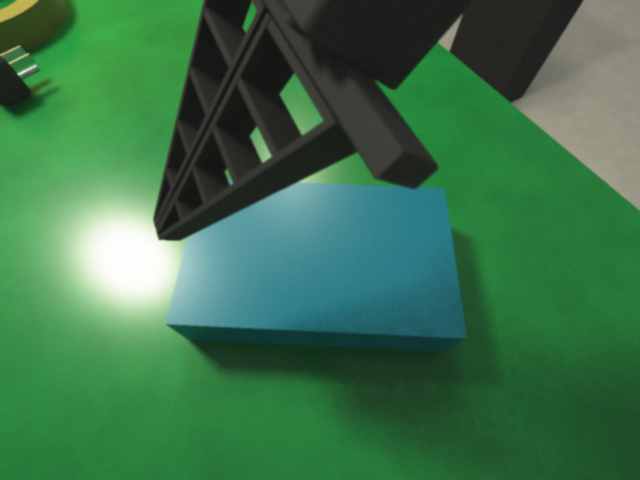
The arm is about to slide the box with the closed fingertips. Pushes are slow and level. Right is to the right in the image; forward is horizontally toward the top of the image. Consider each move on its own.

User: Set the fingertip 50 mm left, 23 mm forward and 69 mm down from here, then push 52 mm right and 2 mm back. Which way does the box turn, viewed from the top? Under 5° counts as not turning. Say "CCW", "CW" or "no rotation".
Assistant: no rotation

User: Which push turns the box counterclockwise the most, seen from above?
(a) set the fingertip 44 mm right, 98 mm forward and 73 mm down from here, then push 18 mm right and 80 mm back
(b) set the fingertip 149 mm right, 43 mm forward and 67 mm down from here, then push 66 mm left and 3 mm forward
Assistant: (b)

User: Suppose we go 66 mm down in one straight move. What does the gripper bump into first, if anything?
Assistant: The box
